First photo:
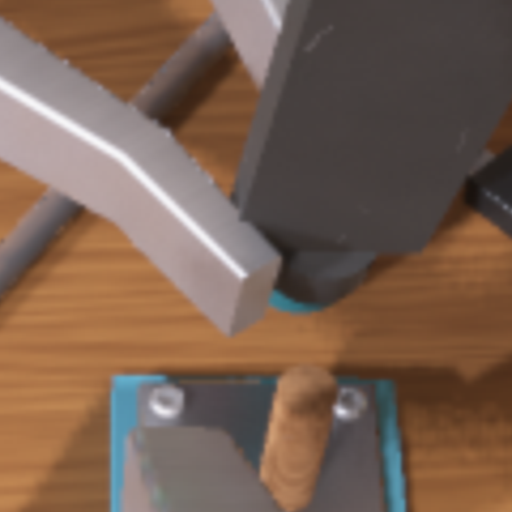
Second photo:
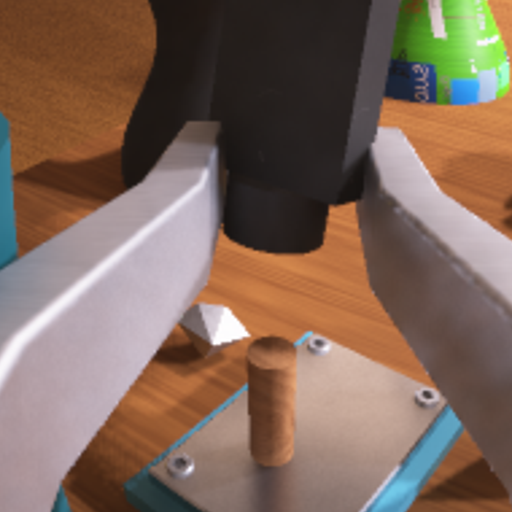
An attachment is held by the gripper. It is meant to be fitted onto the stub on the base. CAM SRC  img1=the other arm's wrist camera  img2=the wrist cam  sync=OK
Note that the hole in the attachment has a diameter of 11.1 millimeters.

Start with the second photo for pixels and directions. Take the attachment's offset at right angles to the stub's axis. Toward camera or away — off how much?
5.2 mm toward the camera.
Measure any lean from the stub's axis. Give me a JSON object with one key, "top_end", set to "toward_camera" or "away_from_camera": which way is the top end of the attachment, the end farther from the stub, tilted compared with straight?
{"top_end": "away_from_camera"}
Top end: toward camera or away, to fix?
toward
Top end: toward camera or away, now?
away
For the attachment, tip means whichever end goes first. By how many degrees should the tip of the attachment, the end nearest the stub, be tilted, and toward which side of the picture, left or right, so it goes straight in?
7.3° to the right
